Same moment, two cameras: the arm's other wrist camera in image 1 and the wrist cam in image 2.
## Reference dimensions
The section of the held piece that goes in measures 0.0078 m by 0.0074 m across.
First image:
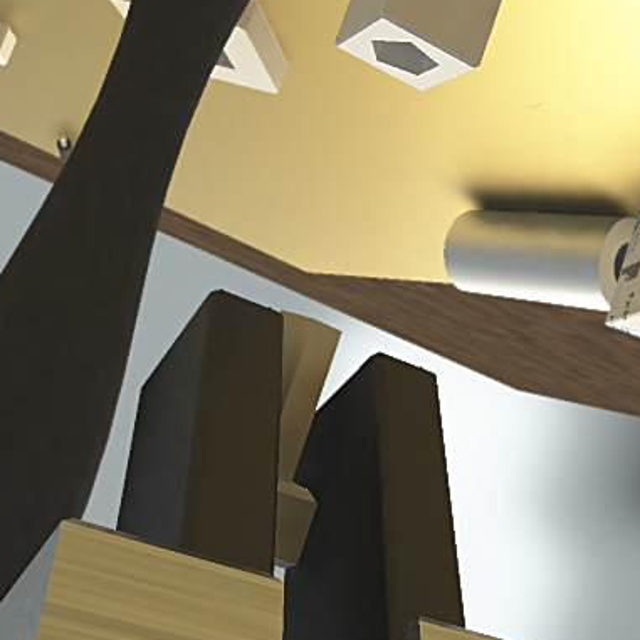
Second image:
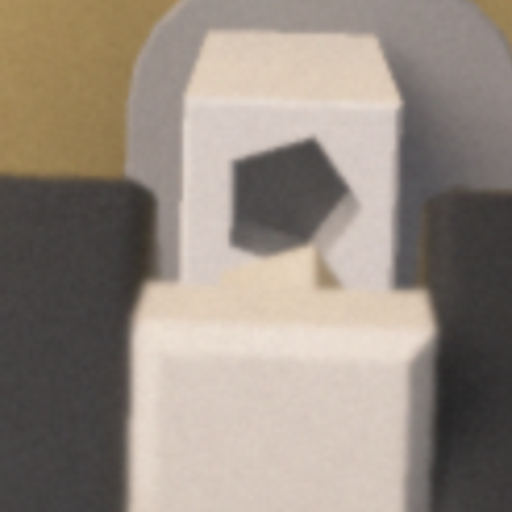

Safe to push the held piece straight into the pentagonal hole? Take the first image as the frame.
Yes. It's lined up and straight, so slide it straight in.
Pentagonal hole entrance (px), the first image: (403, 57)
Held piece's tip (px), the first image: (310, 321)
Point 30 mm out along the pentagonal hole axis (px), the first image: (324, 278)
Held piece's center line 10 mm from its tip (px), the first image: (283, 400)
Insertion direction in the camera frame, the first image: [0.34, -0.93, 0.14]
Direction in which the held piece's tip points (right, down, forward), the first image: [0.33, -0.93, 0.14]
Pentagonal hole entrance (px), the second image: (290, 205)
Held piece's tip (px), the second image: (286, 321)
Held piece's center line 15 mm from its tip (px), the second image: (283, 396)
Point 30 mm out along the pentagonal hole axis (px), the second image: (290, 301)
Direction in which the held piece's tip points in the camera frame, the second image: [0.02, -0.10, 0.99]
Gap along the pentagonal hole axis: 35.5 mm
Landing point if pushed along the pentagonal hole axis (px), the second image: (286, 202)
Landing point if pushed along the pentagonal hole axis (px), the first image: (403, 58)
